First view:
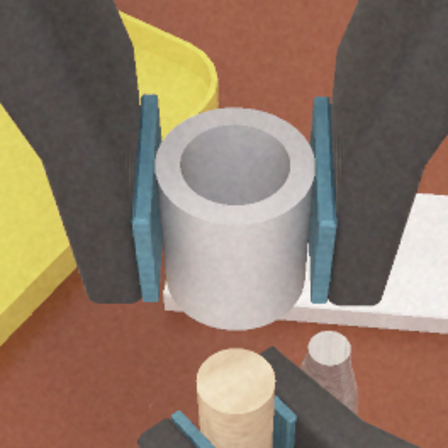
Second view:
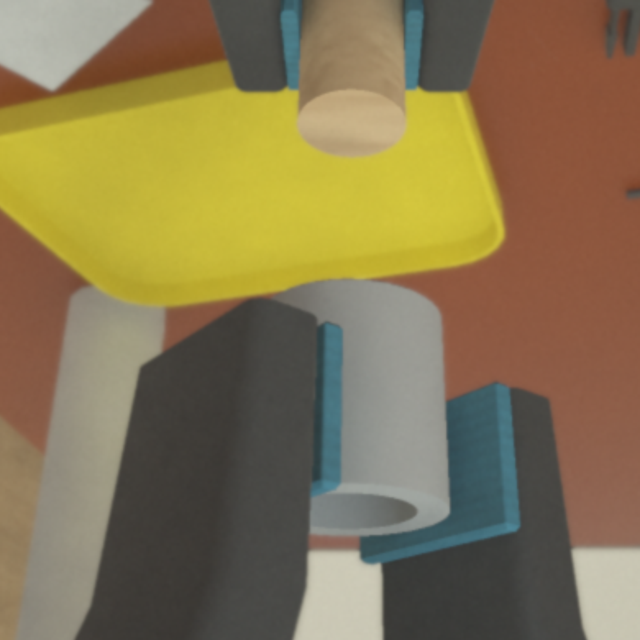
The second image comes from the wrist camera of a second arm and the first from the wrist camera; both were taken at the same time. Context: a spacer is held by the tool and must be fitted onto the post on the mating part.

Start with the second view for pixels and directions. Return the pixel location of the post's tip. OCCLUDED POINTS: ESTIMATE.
(351, 125)
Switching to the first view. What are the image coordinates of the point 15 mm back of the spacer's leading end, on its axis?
(235, 199)
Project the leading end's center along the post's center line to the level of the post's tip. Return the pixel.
(237, 380)
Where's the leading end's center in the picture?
(235, 275)
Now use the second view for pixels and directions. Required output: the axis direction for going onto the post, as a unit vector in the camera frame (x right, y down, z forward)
[0.00, -0.88, 0.47]
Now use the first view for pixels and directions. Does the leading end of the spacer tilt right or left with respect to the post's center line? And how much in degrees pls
0°
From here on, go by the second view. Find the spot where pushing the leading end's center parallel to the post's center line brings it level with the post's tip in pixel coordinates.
(350, 124)
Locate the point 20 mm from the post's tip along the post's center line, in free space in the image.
(350, 265)
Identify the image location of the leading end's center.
(349, 320)
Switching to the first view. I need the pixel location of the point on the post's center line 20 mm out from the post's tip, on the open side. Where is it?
(234, 306)
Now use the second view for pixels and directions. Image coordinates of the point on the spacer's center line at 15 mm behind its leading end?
(348, 452)
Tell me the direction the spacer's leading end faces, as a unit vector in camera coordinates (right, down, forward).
[0.00, -0.88, 0.48]
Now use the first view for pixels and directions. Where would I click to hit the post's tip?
(235, 380)
